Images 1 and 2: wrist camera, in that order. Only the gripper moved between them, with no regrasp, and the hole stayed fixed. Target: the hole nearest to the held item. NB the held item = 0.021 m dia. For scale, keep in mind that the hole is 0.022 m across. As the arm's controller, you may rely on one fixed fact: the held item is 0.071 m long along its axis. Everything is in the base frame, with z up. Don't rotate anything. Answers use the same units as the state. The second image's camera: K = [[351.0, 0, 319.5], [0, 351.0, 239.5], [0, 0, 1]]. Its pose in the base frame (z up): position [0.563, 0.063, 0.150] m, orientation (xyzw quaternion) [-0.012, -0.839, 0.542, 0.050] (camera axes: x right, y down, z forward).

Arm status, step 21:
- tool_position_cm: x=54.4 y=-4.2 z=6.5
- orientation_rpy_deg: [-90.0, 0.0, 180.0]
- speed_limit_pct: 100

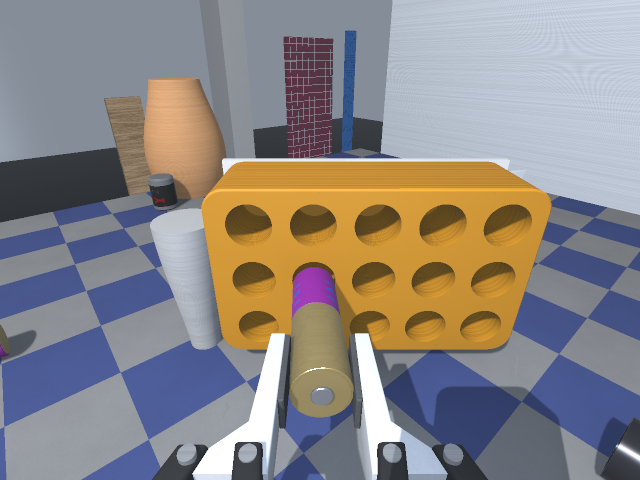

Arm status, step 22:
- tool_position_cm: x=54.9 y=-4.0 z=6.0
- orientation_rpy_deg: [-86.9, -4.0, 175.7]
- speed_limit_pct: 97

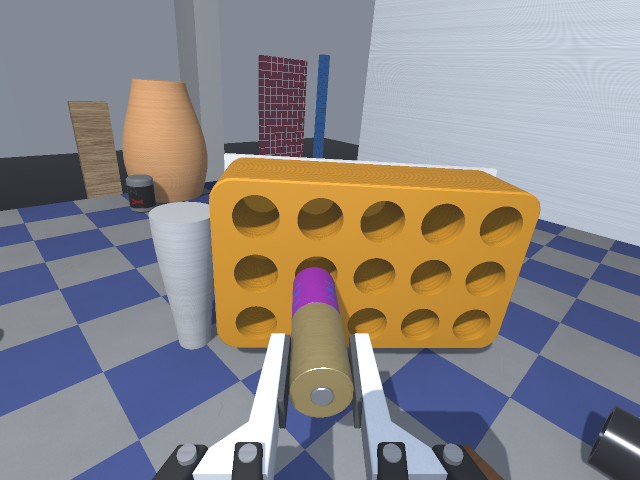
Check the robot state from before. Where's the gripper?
x=54.9 y=-4.0 z=6.0
